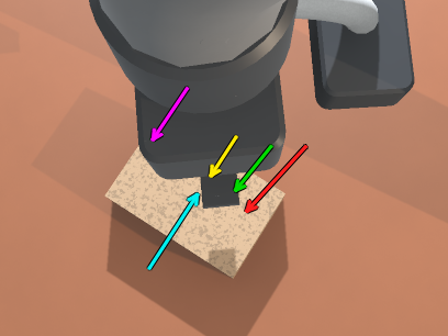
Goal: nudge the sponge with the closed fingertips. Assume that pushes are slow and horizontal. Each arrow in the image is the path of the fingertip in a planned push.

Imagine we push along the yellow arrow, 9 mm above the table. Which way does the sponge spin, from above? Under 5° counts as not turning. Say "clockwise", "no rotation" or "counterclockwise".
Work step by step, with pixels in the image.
The push goes from (236, 136) to (211, 175).
In the image, it goes mostly down.
The center of mass is at (196, 197).
The push's line passes through the center of mass.
Pushing down, through the center of mass, slides it with almost no turn.
Answer: no rotation
